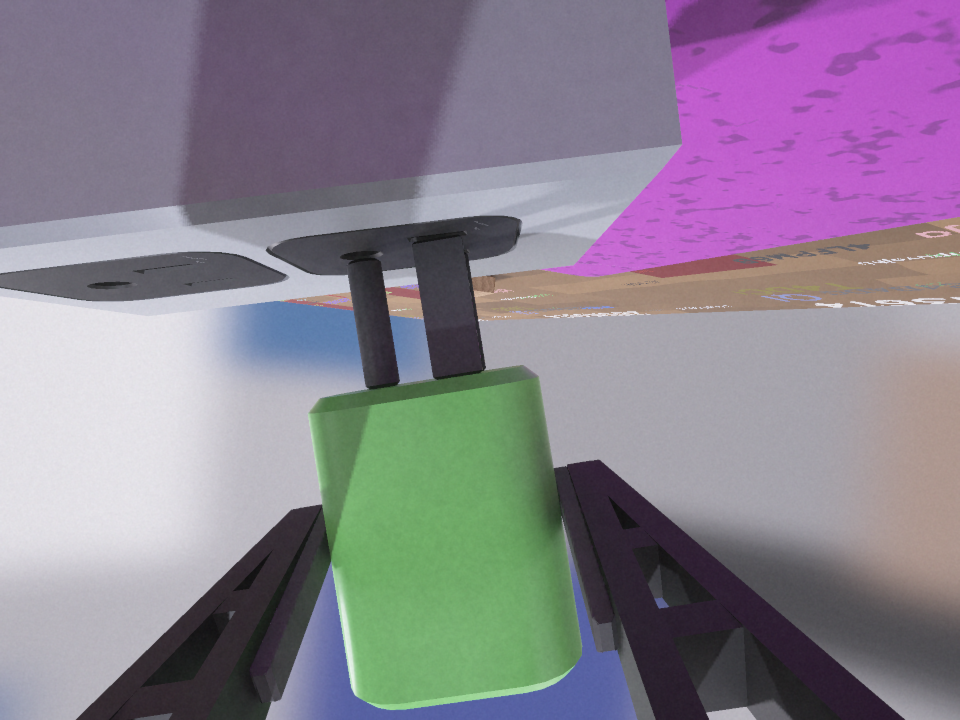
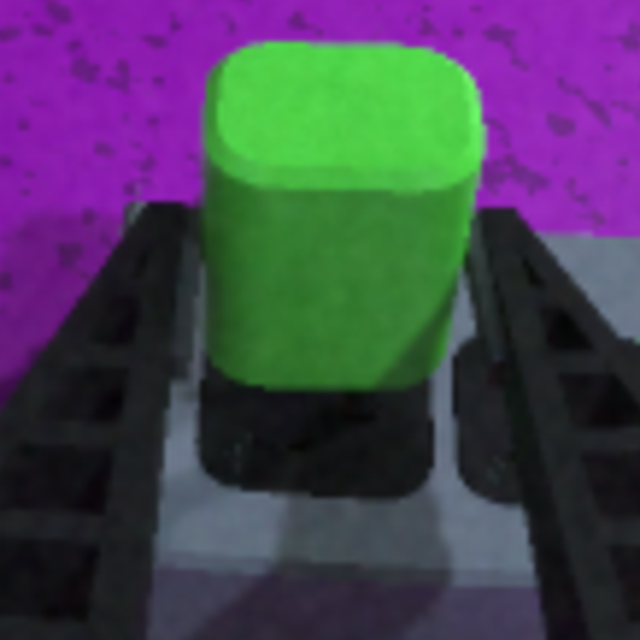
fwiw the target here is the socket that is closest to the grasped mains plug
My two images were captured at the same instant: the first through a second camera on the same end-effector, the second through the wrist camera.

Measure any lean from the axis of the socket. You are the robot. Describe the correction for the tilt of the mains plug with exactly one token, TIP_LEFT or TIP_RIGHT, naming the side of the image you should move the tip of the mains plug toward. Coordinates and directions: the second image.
TIP_LEFT
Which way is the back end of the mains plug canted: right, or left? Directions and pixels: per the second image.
It's canted left.
